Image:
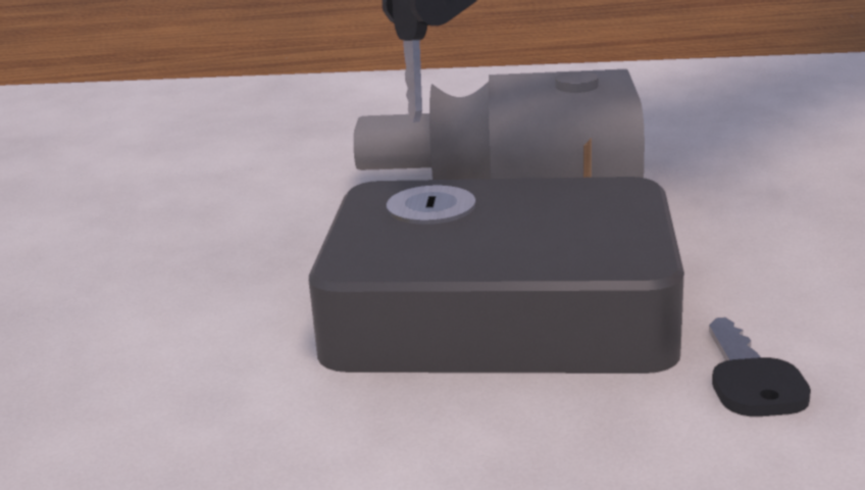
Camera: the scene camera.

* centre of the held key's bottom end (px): (414, 121)
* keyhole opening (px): (430, 202)
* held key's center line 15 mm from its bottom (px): (412, 61)
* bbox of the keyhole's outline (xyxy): [425, 196, 436, 207]
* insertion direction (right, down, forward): [0.06, 0.91, 0.42]
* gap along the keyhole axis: 21.0 mm
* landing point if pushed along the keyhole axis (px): (419, 199)
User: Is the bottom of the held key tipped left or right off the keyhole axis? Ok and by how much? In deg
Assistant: 1.2° left
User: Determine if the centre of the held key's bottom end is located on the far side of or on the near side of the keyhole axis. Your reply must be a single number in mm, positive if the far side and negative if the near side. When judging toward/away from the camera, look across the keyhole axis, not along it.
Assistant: 2.3
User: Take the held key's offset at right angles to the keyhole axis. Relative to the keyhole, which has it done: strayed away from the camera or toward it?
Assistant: away
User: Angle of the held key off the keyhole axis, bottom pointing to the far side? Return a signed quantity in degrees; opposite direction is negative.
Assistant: -12.3
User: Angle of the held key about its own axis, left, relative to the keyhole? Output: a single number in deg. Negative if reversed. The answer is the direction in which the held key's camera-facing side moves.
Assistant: -26.1
